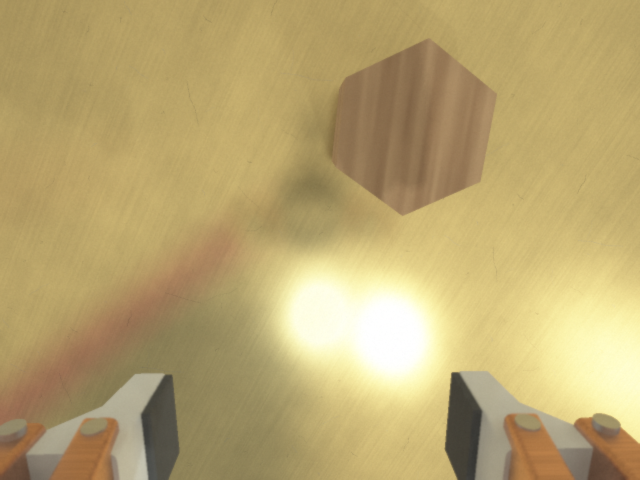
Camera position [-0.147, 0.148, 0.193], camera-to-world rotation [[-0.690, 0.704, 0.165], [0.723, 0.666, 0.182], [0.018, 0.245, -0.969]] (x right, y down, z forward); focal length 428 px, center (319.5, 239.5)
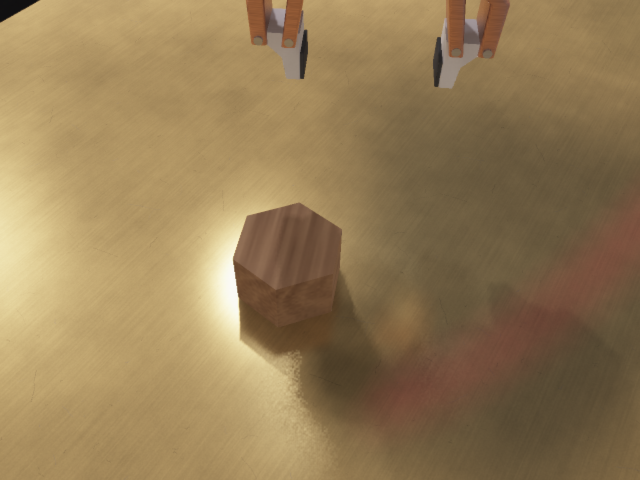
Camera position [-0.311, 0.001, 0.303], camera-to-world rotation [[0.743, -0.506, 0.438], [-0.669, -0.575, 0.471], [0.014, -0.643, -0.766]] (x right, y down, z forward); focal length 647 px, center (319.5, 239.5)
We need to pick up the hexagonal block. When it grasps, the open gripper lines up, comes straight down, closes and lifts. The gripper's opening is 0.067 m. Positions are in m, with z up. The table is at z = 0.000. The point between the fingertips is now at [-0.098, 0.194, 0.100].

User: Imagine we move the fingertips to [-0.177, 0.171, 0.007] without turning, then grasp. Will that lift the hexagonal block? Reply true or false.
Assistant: true

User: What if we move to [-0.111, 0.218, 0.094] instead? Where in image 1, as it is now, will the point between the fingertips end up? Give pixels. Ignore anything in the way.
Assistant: [409, 416]
